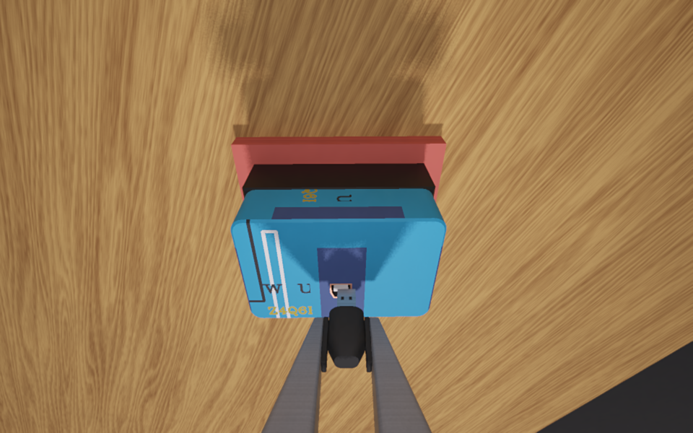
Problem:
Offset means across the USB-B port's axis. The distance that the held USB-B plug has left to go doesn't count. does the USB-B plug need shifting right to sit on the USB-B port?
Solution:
no

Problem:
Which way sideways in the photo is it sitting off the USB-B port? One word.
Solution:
right

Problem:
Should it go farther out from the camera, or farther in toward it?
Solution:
Farther in toward the camera, 1.9 mm.

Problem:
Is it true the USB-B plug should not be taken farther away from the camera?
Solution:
Yes

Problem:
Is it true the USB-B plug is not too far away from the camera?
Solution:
No
